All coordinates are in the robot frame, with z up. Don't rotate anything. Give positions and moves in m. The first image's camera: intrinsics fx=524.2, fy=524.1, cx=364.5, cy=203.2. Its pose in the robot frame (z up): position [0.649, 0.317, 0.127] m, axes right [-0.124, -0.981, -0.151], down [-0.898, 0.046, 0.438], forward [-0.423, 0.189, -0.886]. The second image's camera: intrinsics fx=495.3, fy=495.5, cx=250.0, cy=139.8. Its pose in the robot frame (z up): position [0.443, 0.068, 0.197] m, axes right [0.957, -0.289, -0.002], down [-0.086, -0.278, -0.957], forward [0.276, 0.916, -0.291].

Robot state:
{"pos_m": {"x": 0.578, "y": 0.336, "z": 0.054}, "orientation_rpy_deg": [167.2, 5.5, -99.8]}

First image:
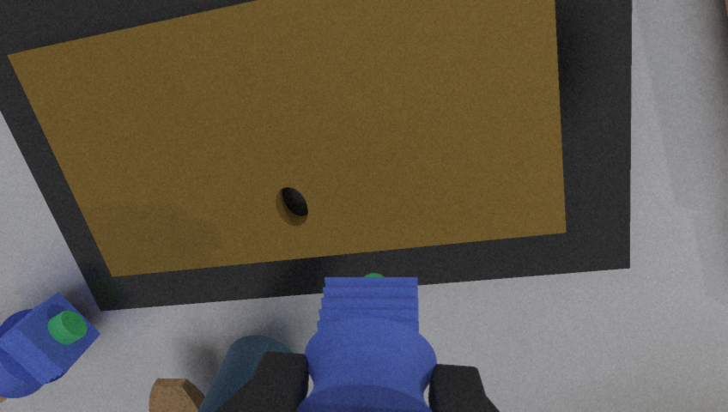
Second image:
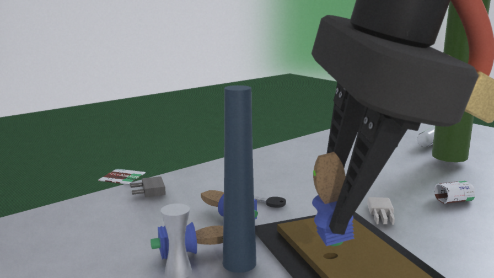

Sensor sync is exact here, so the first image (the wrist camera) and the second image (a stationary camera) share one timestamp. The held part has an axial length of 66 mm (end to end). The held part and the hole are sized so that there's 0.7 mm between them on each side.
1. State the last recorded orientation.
[167.2, 5.5, -99.8]
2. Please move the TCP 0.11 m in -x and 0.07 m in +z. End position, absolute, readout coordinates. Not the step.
{"x": 0.468, "y": 0.336, "z": 0.124}
